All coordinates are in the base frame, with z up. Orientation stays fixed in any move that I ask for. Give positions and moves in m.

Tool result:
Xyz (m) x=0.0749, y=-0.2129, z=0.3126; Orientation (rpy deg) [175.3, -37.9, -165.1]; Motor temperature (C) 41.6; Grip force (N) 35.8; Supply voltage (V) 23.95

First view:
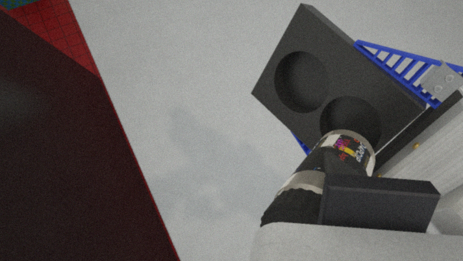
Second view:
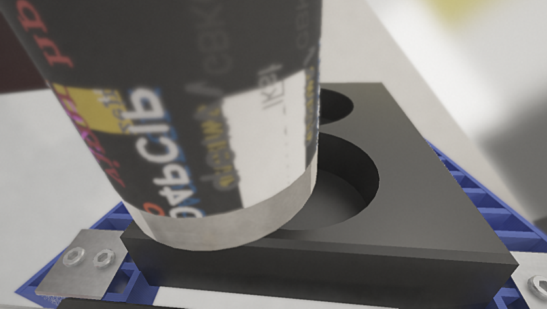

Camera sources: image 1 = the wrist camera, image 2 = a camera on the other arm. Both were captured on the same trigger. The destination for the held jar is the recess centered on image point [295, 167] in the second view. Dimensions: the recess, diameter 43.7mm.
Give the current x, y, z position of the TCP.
x=0.0749, y=-0.2129, z=0.3126
